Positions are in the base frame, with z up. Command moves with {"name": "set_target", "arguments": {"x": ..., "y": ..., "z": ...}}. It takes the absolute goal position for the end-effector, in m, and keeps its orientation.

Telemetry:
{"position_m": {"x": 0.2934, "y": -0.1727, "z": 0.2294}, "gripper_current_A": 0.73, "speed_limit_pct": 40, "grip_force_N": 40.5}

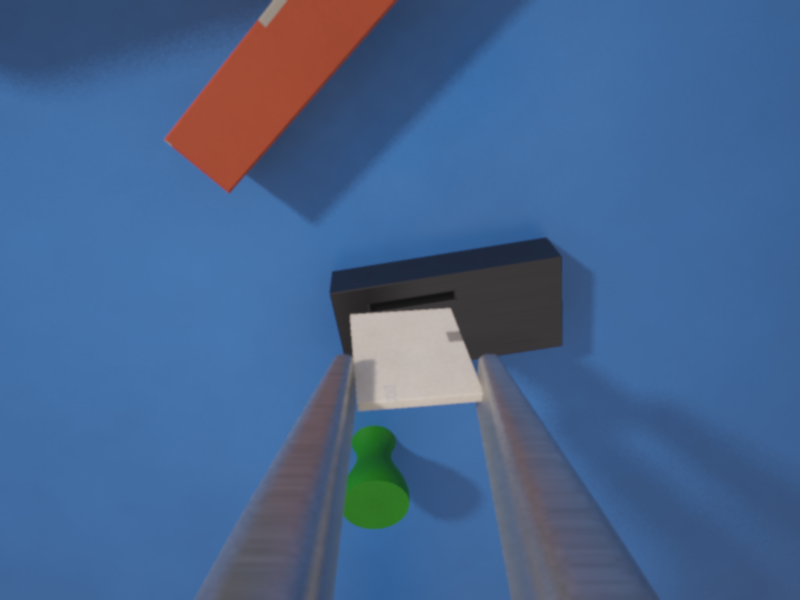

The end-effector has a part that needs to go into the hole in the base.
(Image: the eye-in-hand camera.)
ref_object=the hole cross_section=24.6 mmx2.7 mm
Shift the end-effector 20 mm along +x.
{"name": "set_target", "arguments": {"x": 0.3134, "y": -0.1727, "z": 0.2294}}
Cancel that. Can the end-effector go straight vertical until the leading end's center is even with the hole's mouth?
{"name": "set_target", "arguments": {"x": 0.2934, "y": -0.1727, "z": 0.2052}}
